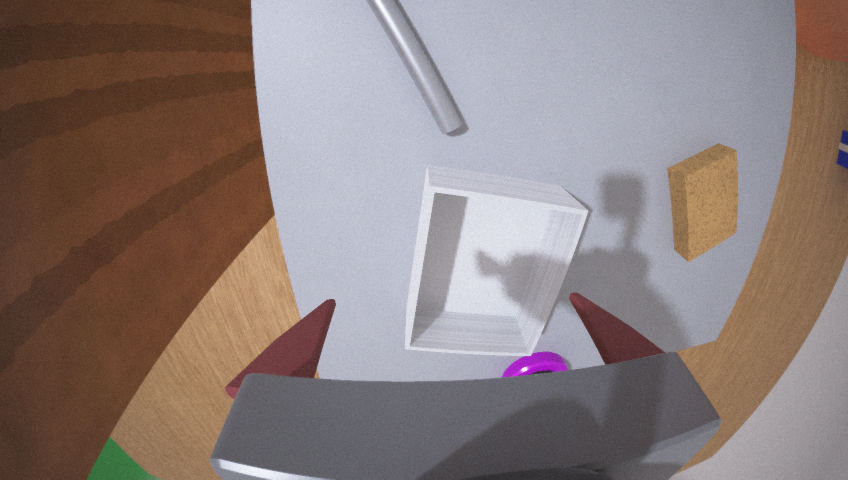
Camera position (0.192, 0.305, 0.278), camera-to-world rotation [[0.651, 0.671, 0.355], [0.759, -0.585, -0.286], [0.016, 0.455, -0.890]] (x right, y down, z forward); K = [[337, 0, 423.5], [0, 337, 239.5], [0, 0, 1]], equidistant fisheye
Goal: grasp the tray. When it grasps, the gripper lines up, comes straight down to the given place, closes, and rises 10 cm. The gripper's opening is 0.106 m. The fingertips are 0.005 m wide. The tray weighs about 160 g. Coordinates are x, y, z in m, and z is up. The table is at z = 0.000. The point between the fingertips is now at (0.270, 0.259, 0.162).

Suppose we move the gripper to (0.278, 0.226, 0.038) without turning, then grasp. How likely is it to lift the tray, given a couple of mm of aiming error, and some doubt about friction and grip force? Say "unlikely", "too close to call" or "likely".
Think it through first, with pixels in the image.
Open fingertips: (347, 234) and (479, 232)
Their height above the table: 0.038 m
Way in: clear.
The fingers overlap it by 0.022 m from their tips.
Width at the pads: 0.004 m
Once gripped, the pads press on it about 5° from head-on.
Weight: about 160 g
Center of mass: (483, 263), 0.066 m horizontally from the middle of where it's gripped
The pads can hold that.
Answer: likely

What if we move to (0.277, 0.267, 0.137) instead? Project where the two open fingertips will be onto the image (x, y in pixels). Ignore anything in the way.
(366, 273) and (569, 268)

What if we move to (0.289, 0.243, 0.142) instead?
(350, 316) and (545, 310)

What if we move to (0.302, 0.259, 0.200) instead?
(380, 407) and (623, 384)

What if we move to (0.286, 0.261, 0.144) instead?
(369, 298) and (573, 291)
